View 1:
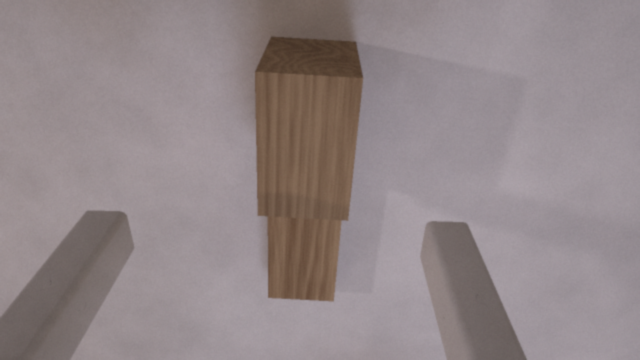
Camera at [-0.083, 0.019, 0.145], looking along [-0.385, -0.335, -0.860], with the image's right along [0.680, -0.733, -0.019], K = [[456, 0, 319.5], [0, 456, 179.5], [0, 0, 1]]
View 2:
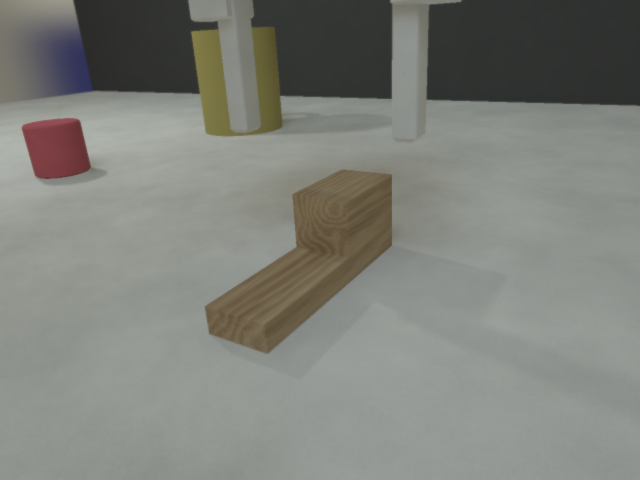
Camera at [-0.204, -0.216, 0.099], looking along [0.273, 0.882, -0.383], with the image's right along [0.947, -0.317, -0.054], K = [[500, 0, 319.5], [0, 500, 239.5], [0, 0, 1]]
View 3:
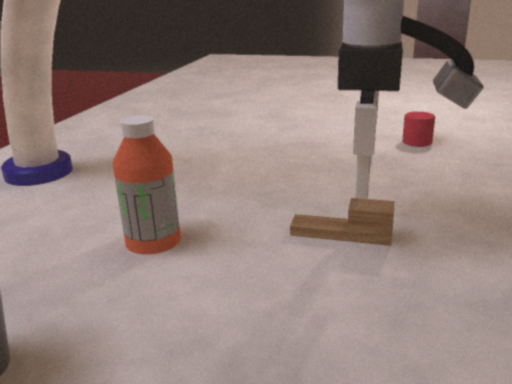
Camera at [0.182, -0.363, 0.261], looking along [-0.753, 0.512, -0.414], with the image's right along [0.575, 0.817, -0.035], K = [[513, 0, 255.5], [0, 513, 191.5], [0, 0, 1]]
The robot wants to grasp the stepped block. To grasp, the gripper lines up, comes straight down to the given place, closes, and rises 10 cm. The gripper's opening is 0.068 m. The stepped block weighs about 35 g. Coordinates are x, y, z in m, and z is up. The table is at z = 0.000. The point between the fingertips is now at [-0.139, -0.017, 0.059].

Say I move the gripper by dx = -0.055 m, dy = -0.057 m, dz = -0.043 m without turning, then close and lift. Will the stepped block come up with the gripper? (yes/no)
no

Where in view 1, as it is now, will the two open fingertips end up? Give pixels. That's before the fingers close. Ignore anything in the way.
[223, 320] and [391, 325]

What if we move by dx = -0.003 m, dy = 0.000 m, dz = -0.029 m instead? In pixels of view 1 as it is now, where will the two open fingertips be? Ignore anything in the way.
[165, 174] and [397, 181]

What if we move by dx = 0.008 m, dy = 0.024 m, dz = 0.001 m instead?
[54, 144] and [376, 154]

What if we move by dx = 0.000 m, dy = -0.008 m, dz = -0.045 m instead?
[205, 158] and [413, 164]

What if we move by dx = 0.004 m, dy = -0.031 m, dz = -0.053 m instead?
[270, 180] and [462, 186]

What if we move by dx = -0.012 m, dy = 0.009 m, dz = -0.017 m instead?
[103, 198] and [353, 205]

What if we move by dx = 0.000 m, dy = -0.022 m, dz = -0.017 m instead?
[223, 235] and [462, 243]
